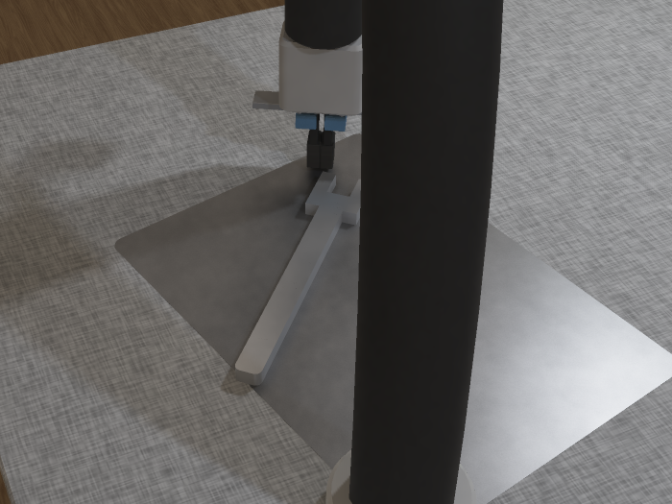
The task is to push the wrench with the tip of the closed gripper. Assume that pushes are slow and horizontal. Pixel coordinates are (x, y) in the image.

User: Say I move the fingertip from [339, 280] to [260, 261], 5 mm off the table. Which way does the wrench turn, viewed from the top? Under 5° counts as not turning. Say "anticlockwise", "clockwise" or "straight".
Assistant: clockwise
